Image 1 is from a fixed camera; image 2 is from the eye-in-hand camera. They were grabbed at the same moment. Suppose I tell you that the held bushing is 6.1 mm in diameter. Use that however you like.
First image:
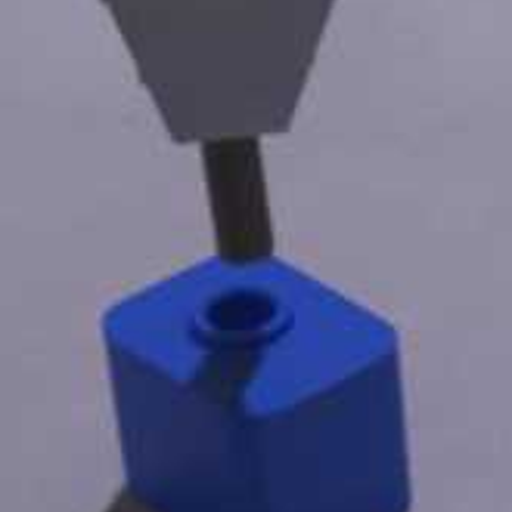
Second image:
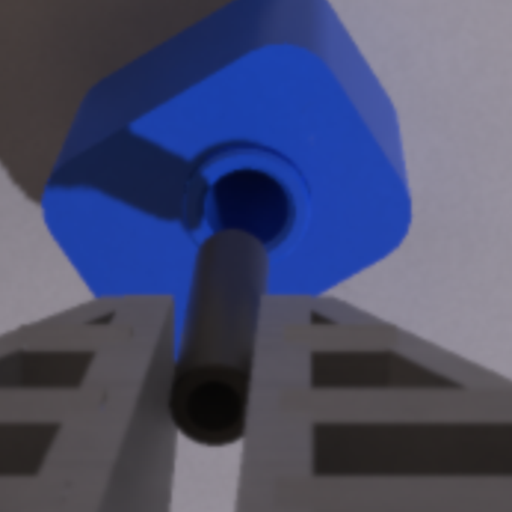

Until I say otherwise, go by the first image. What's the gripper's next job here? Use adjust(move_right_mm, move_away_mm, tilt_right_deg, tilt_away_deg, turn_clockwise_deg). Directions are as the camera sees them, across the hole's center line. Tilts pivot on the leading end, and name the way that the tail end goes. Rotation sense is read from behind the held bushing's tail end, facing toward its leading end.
adjust(-1.3, 0.8, 2, 0, 0)
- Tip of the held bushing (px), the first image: (246, 249)
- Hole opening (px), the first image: (240, 308)
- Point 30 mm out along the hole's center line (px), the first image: (210, 57)
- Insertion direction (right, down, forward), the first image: [0.02, 0.81, 0.58]
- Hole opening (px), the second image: (246, 211)
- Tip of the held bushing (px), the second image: (231, 264)
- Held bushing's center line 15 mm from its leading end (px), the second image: (221, 351)
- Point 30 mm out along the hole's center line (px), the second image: (228, 393)
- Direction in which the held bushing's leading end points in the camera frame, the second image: [0.00, -0.21, 0.98]
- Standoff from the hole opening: 7.8 mm
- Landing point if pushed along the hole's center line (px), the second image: (236, 225)
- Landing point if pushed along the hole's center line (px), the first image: (253, 311)
